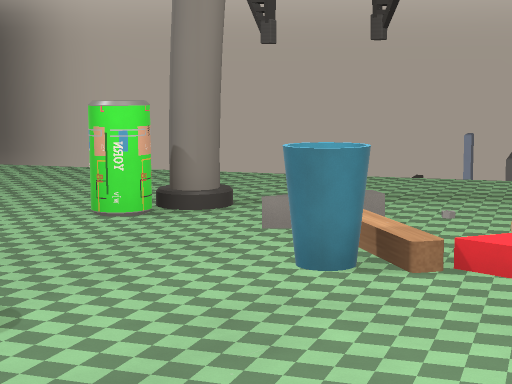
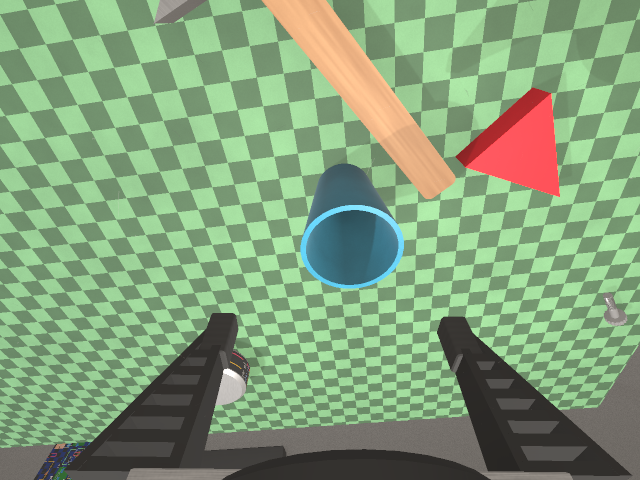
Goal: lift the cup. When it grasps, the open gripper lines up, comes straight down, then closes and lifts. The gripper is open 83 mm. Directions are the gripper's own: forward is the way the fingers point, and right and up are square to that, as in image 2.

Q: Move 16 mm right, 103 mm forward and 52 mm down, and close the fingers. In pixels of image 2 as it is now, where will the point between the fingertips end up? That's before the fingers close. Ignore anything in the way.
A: (348, 265)

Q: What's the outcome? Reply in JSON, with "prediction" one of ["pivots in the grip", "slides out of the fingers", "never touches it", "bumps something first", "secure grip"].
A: {"prediction": "slides out of the fingers"}
